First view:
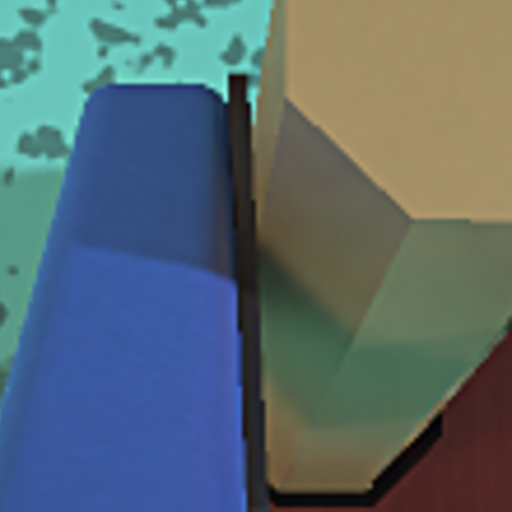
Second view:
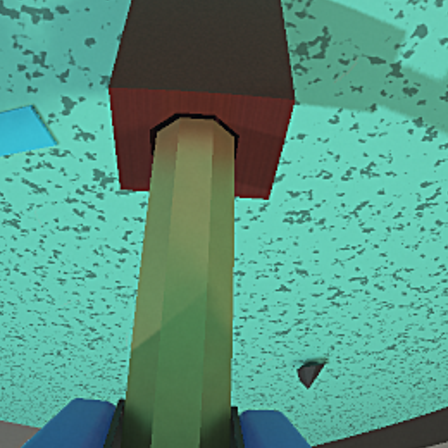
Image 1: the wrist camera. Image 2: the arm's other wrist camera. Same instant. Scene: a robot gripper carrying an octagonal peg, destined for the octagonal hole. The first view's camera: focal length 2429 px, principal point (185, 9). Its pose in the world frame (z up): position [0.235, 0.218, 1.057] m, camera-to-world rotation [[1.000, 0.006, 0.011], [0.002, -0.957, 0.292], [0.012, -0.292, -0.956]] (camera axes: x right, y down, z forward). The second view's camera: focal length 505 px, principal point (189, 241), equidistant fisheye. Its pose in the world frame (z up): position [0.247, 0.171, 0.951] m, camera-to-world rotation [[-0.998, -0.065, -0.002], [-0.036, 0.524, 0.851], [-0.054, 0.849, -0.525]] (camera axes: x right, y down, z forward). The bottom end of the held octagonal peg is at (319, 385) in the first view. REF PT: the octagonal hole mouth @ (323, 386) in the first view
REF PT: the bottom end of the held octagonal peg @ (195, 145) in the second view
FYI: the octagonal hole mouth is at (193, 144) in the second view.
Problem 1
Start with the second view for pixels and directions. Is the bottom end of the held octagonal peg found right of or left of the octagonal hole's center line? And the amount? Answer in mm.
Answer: right, 0.3 mm

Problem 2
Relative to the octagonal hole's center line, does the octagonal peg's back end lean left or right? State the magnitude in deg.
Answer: 0°
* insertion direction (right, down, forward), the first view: [-0.01, 0.29, 0.96]
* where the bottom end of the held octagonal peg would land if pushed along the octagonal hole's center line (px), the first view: (319, 386)
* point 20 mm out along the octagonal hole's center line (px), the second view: (187, 232)
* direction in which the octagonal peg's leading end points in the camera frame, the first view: [-0.01, 0.29, 0.96]
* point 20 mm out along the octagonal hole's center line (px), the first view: (344, 341)
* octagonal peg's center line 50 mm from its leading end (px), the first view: (384, 247)
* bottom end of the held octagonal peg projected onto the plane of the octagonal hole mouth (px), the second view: (195, 145)
